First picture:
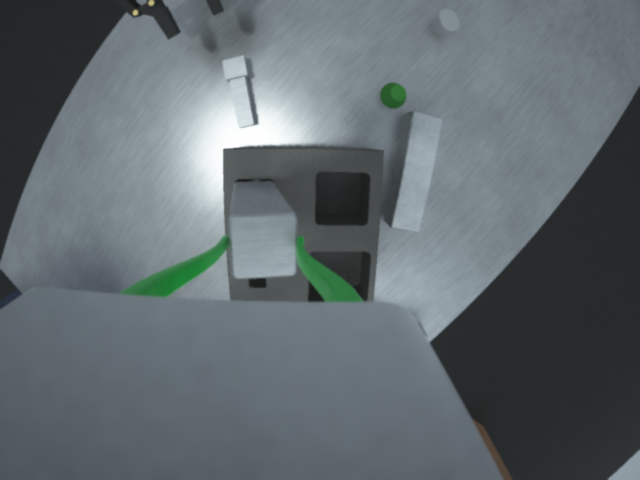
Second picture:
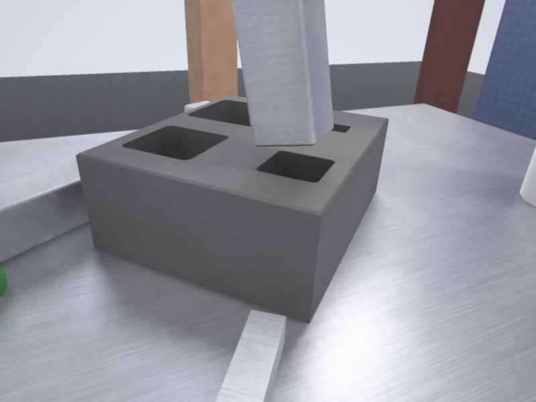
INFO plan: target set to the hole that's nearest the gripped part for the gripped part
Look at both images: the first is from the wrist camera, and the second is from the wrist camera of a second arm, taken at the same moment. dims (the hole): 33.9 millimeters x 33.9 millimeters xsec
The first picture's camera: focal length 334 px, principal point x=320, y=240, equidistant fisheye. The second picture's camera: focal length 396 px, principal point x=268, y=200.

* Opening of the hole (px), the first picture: x=254, y=198
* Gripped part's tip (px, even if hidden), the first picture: x=254, y=201
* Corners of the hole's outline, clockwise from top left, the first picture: x=234, y=179, x=273, y=178, x=273, y=217, x=236, y=217
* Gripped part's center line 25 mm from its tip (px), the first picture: x=255, y=207
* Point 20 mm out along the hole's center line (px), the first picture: x=250, y=202
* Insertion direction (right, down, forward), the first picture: [-0.04, -0.29, 0.96]
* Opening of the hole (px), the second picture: x=296, y=165
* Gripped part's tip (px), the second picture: x=294, y=137
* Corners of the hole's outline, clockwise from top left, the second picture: x=254, y=170, x=280, y=149, x=336, y=160, x=316, y=183
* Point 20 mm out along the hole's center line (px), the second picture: x=299, y=128
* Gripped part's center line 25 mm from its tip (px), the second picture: x=289, y=88
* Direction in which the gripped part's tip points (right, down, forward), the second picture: [0.13, 0.92, 0.38]
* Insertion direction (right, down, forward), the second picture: [-0.03, 0.88, 0.47]
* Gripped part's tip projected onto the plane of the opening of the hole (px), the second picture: x=292, y=164
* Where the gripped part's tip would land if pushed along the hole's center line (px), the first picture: x=256, y=198
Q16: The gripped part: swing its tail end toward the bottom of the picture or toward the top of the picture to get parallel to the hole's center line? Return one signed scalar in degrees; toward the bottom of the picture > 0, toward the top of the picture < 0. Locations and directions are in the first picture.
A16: -1
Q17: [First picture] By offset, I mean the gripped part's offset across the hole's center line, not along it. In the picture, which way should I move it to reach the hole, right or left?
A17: left
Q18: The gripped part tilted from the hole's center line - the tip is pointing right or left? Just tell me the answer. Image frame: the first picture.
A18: Left
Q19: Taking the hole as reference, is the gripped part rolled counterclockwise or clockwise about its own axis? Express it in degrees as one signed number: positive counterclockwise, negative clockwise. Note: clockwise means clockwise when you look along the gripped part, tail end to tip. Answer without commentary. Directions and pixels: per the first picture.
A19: 0
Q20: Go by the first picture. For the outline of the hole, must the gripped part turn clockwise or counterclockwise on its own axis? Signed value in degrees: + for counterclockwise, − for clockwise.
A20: 0
